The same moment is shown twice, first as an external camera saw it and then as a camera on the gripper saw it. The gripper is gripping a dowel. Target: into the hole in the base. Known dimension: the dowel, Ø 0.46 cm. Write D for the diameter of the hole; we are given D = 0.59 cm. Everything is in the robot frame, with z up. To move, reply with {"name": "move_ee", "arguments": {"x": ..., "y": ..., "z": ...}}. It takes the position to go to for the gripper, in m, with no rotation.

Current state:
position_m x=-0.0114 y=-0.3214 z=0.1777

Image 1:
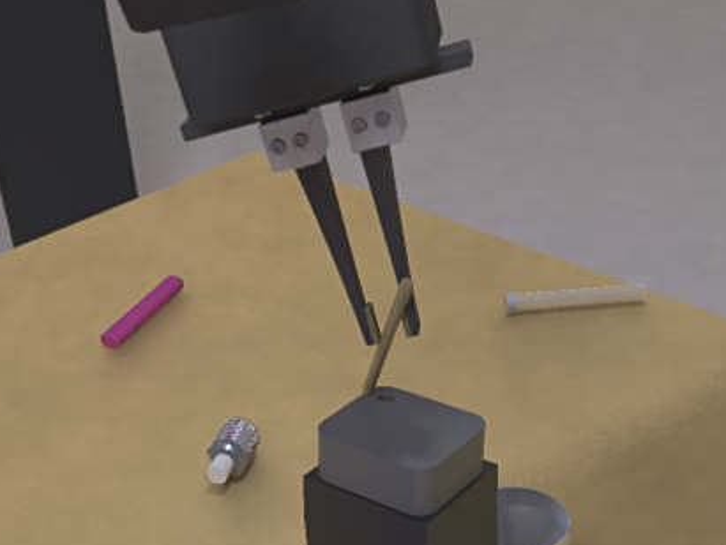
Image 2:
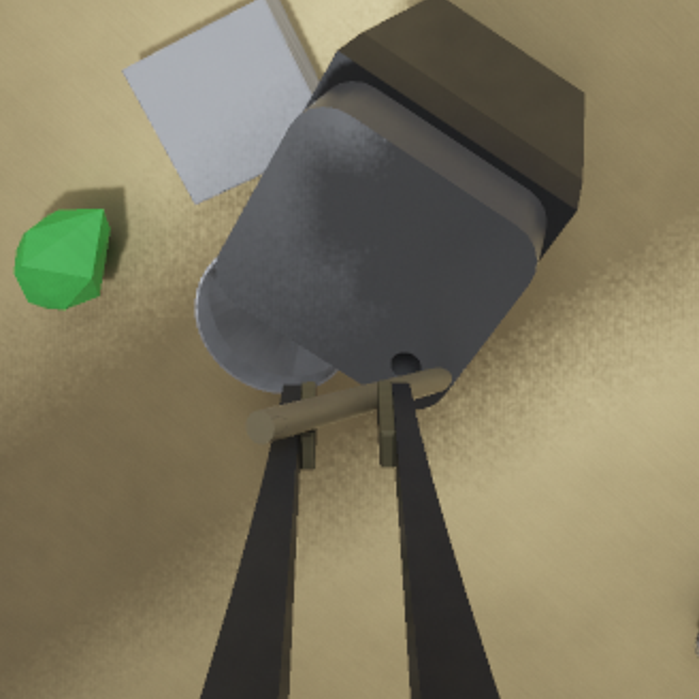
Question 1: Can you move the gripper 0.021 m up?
{"name": "move_ee", "arguments": {"x": -0.0114, "y": -0.3214, "z": 0.1987}}
